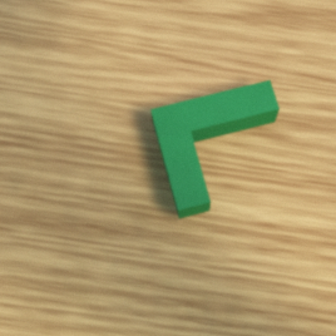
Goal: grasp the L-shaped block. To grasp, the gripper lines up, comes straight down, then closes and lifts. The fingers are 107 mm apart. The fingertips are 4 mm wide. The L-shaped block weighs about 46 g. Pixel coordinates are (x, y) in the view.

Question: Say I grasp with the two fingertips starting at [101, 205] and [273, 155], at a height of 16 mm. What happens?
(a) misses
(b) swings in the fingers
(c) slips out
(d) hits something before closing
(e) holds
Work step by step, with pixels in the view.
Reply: Way in: clear.
The fingers overlap it by 6 mm from their tips.
Width at the pads: 19 mm
Once gripped, the pads press on it head-on.
Weight: about 46 g
Center of mass: [203, 138], 30 mm horizontally from the middle of where it's gripped
The pads can hold that.
Answer: e
